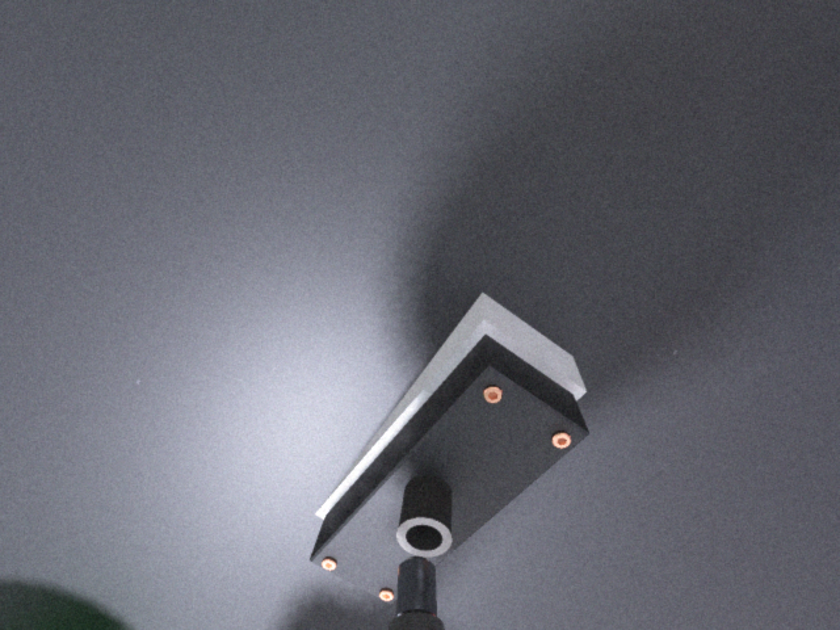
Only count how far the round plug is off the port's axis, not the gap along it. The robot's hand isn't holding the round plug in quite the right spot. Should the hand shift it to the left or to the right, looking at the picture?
It should shift it to the right.

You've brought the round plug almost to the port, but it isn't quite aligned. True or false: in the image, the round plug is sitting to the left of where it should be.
True

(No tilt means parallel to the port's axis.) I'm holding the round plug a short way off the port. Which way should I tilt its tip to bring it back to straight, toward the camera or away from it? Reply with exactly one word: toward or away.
away

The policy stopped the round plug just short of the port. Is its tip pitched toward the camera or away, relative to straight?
Its tip is pitched toward the camera.

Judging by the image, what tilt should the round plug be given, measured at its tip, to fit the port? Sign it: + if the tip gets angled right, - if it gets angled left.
6°

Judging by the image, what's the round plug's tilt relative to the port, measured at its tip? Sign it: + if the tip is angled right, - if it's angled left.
-6°

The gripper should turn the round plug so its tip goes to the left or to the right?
So the tip goes to the right.
